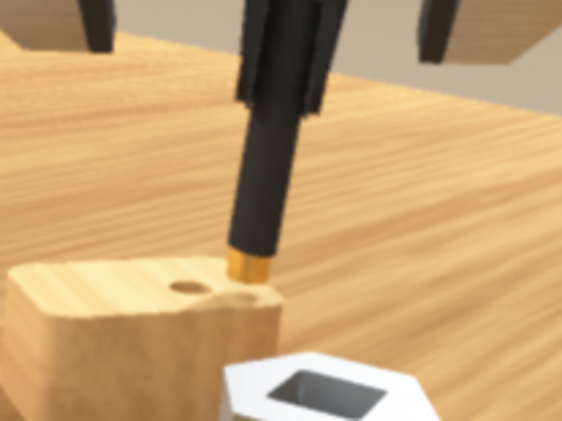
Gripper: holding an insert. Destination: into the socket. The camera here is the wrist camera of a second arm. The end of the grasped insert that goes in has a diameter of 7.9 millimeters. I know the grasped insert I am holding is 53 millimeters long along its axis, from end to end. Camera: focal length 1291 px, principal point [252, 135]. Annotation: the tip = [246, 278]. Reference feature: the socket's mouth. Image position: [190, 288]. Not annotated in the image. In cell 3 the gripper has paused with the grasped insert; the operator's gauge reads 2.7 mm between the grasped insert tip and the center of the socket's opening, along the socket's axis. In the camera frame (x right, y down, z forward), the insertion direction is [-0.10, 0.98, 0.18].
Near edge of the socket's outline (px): [189, 294]
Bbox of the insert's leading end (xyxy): [224, 271, 267, 286]
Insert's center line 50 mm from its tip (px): [294, 8]
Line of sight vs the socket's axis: 72°
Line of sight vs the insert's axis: 73°
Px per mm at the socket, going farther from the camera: 1.7
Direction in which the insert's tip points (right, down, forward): [-0.17, 0.97, 0.18]
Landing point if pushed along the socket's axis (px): [244, 293]
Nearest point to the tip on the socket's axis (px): [192, 273]

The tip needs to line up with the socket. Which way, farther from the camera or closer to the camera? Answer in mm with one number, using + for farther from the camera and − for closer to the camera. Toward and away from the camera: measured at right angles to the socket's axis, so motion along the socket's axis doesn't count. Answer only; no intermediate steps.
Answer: 0
